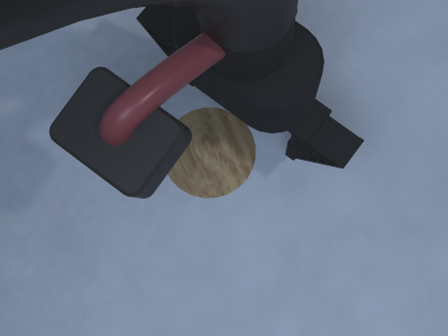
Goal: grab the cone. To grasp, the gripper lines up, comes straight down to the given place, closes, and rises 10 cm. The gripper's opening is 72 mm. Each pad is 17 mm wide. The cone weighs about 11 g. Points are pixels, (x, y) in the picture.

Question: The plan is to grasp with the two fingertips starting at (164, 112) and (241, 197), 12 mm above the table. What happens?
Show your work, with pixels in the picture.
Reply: Way in: clear.
The fingers overlap it by 6 mm from their tips.
They meet a corner or a slope.
That's too steep for friction to hold.
Answer: It slips out of the fingers as they lift.
